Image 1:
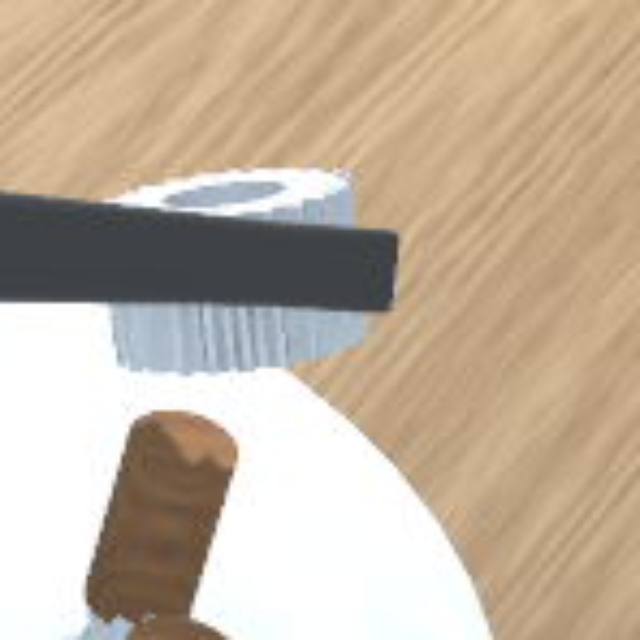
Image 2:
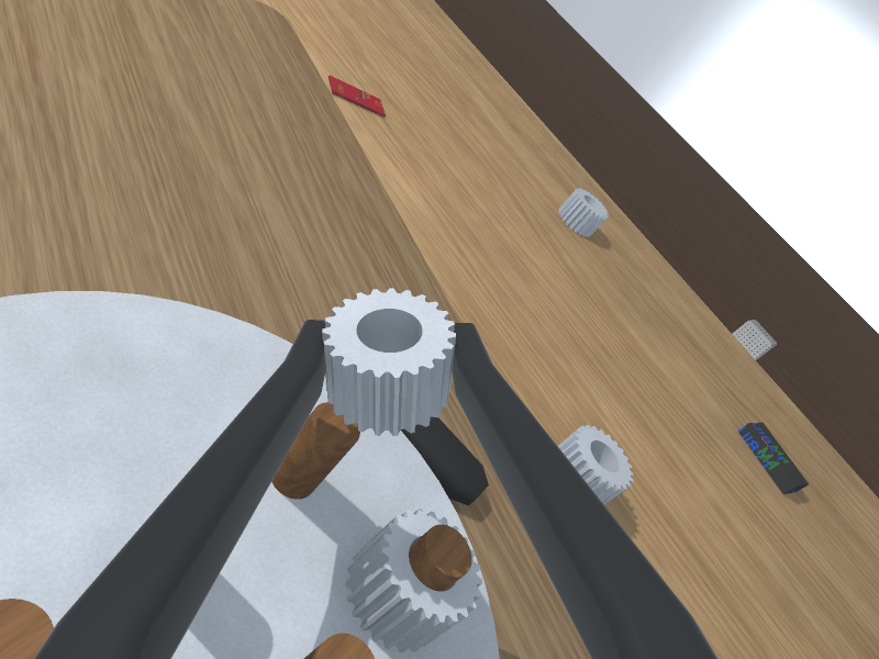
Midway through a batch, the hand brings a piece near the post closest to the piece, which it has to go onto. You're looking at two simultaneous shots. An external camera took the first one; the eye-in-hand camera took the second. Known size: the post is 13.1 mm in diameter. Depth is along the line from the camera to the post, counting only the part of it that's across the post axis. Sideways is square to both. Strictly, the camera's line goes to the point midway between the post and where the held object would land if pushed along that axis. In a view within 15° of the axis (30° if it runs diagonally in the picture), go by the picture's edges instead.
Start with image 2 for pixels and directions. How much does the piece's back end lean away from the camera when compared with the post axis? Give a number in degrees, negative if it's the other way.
-14

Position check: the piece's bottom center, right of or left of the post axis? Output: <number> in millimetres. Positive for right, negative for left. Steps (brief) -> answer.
Bottom at (388, 388), post at (336, 424)
Gap along the axis ≈ 17.7 mm
Pushed straight on, it lands at (352, 430)
Its miss has a component of 16.0 px right
Scale that way ≈ 4.09 px/mm
Offset = 16.0 / 4.09 = 3.9 mm
Final answer: 3.9

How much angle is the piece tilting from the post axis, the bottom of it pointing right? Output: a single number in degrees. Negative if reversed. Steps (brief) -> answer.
Bottom at (388, 388)
10 mm back along its center line: (389, 357)
If it were straight, that would be at (411, 361)
The difference has a component of 19.8 px left
At about 4.49 px/mm, that's 19.8 / 4.49 = 4.4 mm
Its back end leans asin(4.4 / 10) = 26° that way, so its bottom points right
Final answer: 26

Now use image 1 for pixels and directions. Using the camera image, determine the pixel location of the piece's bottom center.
(240, 346)

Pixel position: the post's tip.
(183, 443)

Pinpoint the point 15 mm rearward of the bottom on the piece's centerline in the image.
(226, 221)

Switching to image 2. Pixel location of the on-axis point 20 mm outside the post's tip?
(377, 374)

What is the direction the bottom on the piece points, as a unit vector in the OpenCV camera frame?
[-0.06, 0.74, 0.67]

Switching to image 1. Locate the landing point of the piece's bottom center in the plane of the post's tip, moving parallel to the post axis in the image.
(204, 464)
